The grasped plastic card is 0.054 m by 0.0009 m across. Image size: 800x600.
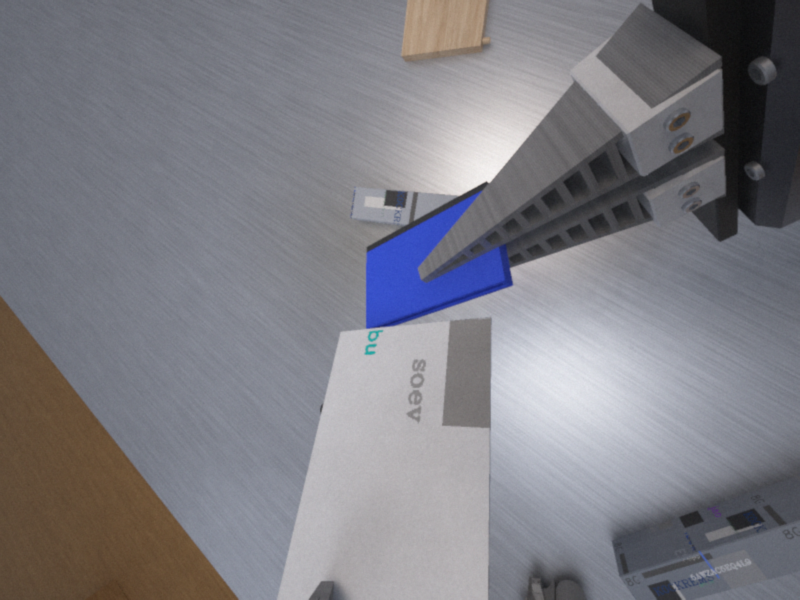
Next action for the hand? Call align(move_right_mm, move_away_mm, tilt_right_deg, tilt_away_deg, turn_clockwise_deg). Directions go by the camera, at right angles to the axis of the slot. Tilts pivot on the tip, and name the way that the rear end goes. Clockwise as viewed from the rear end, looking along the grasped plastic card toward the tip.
align(7.9, 8.0, 9, 5, -13)
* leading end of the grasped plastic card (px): [408, 325]
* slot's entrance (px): [430, 310]
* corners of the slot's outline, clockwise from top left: [373, 328], [500, 284], [503, 286], [377, 330]
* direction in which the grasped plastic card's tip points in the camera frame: [0.14, -0.86, 0.48]
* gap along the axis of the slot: 8.1 mm
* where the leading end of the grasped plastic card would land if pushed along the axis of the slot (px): [406, 302]
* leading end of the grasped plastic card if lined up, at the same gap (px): [432, 332]
